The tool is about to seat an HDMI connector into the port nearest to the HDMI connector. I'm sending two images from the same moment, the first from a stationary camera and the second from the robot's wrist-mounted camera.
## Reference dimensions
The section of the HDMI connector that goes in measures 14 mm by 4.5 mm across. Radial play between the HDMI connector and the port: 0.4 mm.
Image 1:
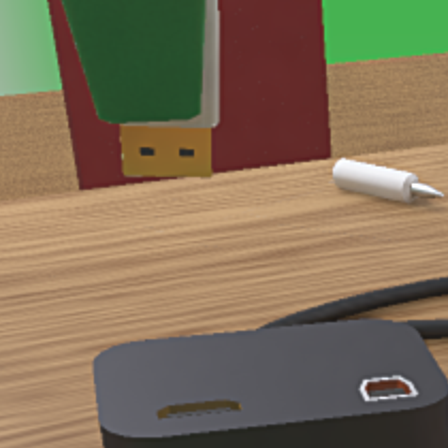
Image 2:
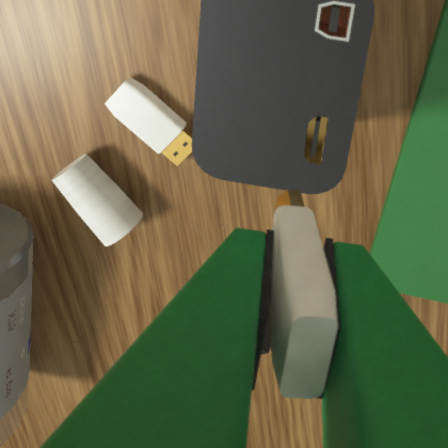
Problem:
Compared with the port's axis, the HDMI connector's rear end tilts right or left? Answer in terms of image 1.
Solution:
Right

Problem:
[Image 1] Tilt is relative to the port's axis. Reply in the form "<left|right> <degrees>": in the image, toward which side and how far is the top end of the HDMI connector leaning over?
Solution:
right 5

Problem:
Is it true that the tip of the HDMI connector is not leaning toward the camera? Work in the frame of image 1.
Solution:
Yes

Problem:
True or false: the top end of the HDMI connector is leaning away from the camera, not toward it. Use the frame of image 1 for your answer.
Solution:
False

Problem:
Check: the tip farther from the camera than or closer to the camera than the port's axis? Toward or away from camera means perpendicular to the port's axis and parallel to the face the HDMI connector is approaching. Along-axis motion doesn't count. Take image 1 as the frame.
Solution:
Farther

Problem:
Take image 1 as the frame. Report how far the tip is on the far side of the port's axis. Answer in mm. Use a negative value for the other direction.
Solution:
4.0
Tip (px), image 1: [167, 171]
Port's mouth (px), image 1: [198, 408]
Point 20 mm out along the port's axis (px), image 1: [184, 300]
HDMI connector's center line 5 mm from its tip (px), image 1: [165, 141]
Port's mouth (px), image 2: [315, 140]
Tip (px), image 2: [284, 218]
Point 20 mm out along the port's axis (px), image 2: [310, 174]
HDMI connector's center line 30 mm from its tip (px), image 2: [301, 319]
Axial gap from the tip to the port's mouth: 40.4 mm
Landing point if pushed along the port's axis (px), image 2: [301, 137]
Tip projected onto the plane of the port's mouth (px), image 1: [197, 399]

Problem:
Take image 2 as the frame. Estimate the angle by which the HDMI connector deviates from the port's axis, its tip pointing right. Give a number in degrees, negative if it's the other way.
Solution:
-11

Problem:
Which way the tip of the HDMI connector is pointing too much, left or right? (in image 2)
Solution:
It points too much to the left.
